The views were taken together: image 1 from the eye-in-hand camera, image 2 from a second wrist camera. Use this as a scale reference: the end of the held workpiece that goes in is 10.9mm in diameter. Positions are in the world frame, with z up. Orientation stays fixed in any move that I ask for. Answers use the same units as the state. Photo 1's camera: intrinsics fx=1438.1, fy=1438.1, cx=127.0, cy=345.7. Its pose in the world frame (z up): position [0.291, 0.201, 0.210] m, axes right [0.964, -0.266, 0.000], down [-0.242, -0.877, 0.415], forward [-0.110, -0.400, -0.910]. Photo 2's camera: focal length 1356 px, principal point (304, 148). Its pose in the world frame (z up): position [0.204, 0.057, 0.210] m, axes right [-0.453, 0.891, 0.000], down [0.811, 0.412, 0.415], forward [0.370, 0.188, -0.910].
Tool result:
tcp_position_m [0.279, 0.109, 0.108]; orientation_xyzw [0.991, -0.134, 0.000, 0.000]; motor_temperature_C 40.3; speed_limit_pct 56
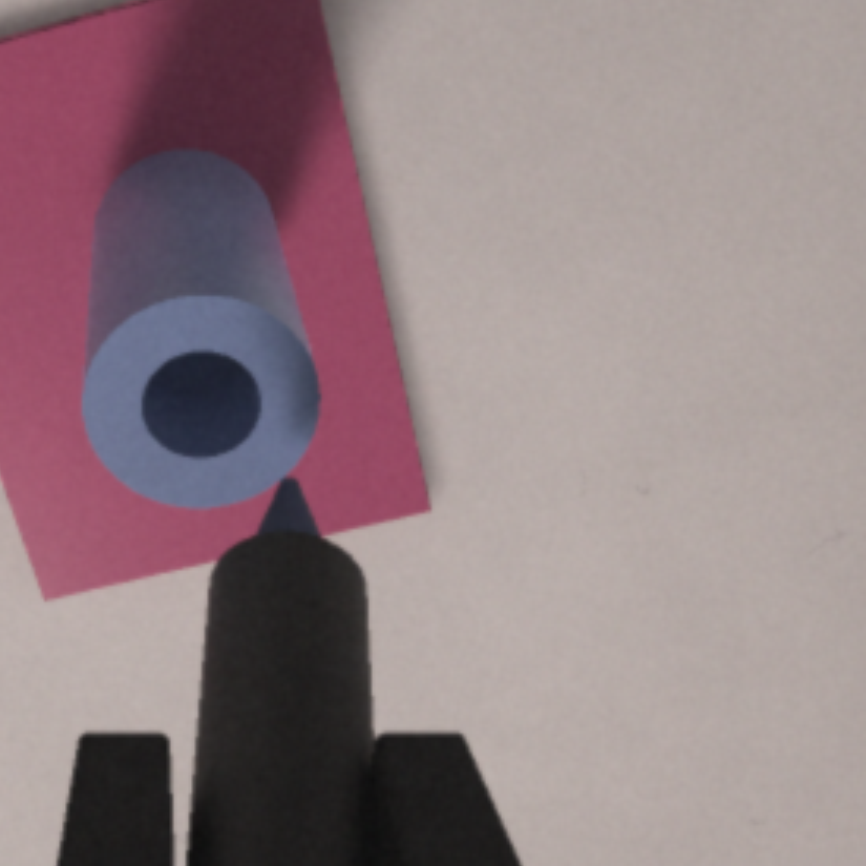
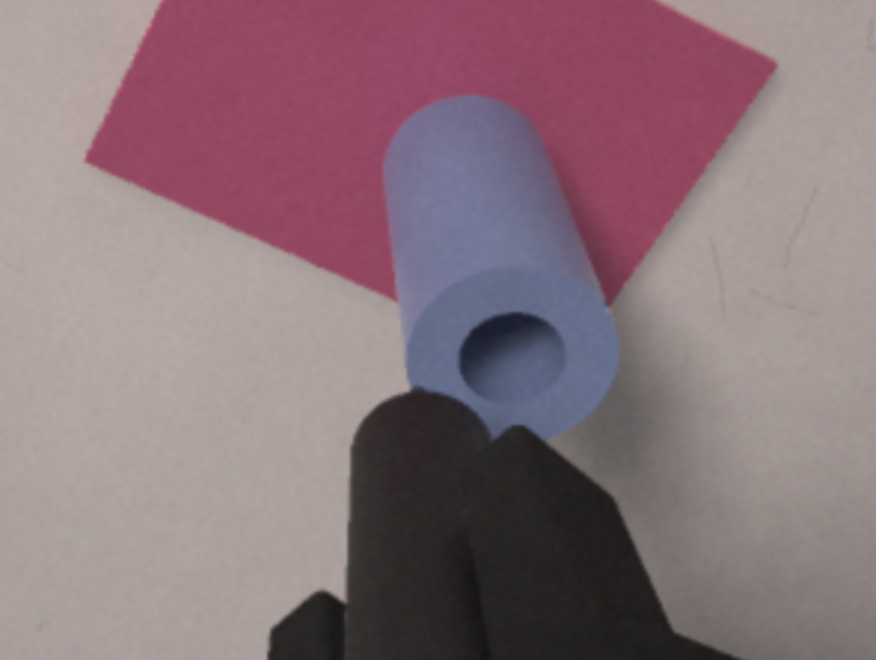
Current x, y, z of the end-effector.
[0.279, 0.109, 0.108]
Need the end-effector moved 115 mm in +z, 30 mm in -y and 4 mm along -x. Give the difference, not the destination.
[-0.004, -0.030, 0.115]
